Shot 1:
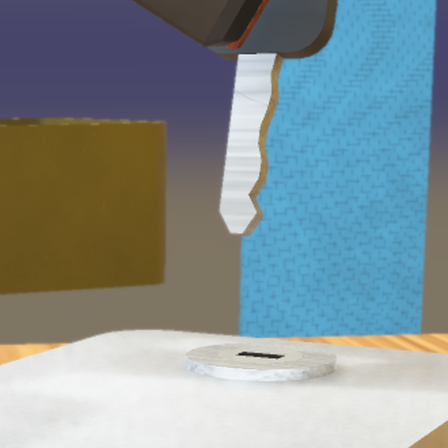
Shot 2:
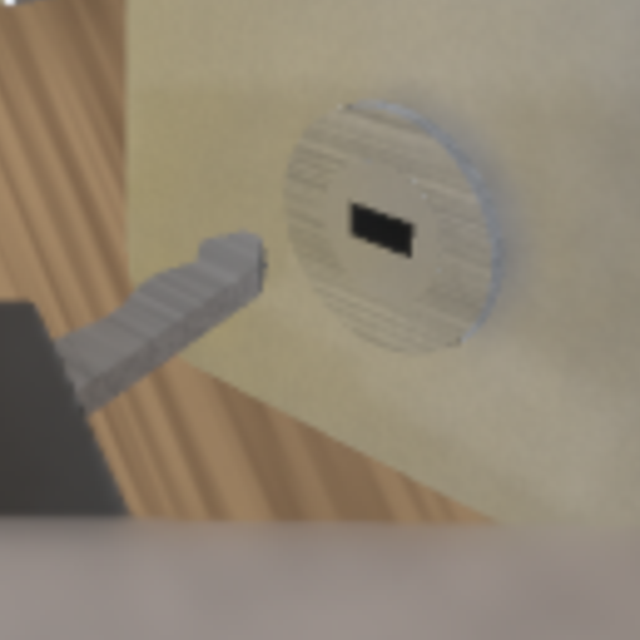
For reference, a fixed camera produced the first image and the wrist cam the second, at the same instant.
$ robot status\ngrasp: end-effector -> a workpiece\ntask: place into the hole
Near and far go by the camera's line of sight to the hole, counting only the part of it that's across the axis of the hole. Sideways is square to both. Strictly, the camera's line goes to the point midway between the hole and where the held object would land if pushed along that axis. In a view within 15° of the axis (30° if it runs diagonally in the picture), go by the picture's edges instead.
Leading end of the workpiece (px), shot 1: (240, 234)
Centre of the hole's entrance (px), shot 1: (260, 355)
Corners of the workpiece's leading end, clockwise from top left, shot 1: (230, 232), (242, 233), (249, 236), (238, 235)
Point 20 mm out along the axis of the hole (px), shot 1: (263, 215)
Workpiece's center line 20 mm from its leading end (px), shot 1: (257, 92)
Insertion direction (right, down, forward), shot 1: [0.01, 0.98, 0.21]
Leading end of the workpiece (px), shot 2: (255, 248)
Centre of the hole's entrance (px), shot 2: (380, 229)
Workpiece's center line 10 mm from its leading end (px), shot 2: (165, 310)
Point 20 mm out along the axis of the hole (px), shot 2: (214, 290)
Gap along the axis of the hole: 18 mm
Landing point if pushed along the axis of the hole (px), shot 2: (401, 196)
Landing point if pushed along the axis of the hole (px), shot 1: (237, 358)
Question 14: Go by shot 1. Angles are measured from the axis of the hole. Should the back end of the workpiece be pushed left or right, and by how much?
Left, 6°
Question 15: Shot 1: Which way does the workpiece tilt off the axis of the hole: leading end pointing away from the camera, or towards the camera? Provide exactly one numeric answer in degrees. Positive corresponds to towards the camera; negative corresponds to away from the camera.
13
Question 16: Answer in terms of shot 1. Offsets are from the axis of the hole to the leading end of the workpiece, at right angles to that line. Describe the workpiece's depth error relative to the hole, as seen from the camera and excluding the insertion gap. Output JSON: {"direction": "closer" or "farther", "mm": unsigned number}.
{"direction": "closer", "mm": 2}
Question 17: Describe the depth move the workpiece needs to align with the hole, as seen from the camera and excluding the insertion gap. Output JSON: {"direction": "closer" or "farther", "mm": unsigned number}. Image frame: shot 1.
{"direction": "farther", "mm": 2}
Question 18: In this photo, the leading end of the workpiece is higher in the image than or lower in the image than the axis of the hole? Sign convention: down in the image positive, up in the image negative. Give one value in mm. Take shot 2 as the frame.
-2
